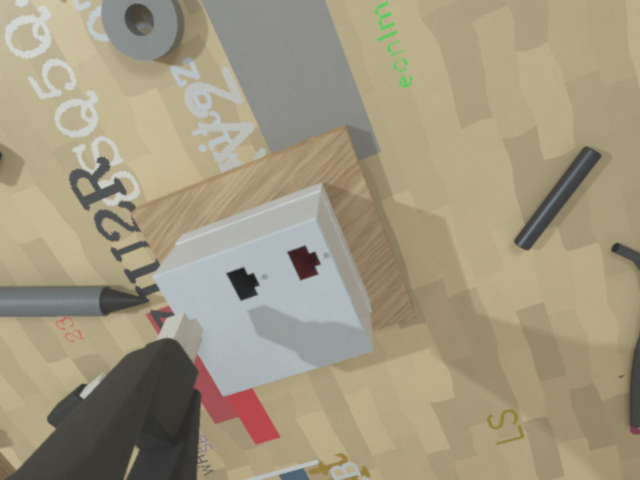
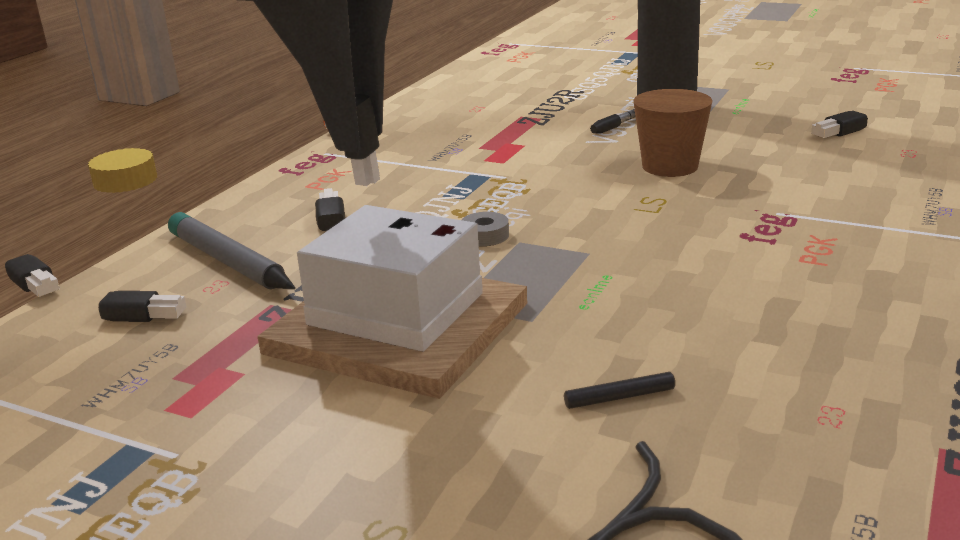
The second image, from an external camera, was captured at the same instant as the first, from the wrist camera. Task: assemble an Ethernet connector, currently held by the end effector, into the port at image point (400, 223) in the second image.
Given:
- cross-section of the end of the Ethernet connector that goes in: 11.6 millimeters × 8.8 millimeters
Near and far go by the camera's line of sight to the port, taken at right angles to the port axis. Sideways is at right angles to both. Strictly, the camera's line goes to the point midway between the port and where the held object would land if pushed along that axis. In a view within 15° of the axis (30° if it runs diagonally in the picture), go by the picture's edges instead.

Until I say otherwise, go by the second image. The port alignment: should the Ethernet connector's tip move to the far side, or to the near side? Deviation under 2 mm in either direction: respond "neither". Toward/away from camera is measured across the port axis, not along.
near side
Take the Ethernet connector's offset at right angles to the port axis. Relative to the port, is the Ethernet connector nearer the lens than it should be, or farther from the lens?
Farther
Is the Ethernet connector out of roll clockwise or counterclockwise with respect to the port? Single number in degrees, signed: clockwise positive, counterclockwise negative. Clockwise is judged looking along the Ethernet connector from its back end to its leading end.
0
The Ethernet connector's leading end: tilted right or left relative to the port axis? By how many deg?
right, 3°
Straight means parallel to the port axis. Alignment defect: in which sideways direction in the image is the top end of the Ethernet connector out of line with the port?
Left
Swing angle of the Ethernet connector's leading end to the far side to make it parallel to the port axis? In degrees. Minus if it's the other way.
-4
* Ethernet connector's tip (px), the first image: [184, 328]
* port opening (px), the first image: [242, 284]
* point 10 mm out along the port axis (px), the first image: [236, 298]
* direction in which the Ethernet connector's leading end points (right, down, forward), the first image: [0.01, -0.48, 0.88]
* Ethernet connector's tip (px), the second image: [367, 180]
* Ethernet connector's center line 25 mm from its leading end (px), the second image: [359, 132]
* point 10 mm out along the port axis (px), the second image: [398, 204]
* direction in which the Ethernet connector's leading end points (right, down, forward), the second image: [0.10, 0.85, 0.52]
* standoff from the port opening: 19.7 mm
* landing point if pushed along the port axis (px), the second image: [371, 218]
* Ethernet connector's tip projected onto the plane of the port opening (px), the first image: [200, 297]
